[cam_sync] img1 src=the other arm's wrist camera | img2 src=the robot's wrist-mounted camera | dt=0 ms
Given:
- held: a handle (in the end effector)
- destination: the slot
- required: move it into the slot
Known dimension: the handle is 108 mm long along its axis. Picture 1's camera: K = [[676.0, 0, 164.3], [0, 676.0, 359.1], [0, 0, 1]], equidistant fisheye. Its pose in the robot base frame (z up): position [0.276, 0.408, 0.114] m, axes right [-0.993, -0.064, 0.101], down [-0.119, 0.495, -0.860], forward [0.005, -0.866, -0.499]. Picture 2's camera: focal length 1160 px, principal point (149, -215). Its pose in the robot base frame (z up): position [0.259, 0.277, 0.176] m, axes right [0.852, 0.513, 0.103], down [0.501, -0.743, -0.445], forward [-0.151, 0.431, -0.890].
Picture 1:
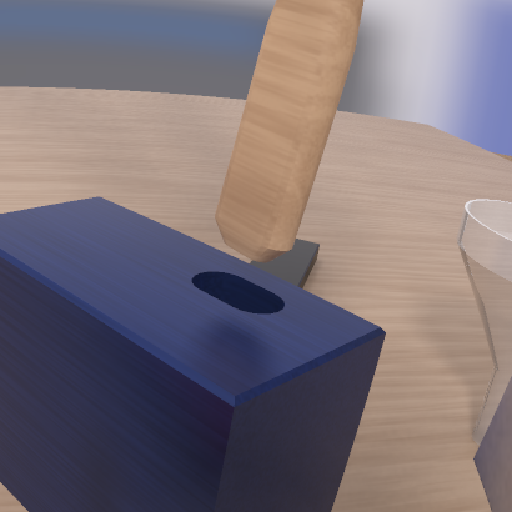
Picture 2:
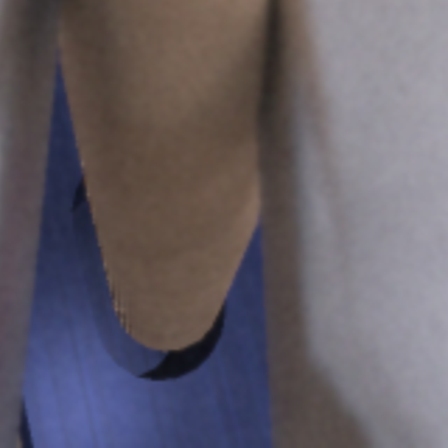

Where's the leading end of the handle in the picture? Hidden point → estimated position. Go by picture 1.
(247, 250)
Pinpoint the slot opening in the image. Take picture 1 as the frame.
(237, 291)
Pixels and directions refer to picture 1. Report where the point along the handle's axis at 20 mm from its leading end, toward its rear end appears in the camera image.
(277, 149)
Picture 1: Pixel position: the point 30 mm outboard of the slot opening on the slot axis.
(261, 137)
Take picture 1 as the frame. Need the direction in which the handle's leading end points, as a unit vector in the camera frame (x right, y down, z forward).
[-0.22, 0.83, 0.51]
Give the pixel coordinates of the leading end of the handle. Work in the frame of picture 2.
(153, 246)
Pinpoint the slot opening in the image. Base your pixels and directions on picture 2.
(147, 258)
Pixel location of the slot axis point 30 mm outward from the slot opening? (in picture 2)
(193, 222)
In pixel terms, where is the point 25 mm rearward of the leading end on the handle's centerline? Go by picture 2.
(154, 181)
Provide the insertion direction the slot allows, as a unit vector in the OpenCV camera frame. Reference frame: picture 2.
[-0.10, 0.44, 0.89]
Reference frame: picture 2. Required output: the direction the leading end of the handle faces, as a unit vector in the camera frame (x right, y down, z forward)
[0.00, 0.51, 0.86]
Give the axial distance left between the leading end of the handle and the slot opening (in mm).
8.5
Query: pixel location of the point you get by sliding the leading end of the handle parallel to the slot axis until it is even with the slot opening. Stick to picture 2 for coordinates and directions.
(143, 255)
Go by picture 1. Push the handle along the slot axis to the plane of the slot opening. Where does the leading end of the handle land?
(240, 291)
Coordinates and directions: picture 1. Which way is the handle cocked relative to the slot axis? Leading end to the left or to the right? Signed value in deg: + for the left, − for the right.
7
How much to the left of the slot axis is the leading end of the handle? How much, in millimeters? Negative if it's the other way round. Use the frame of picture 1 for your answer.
-0.5
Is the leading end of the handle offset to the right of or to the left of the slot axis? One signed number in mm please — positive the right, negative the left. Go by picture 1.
0.5
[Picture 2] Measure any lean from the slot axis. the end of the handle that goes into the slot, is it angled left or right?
right
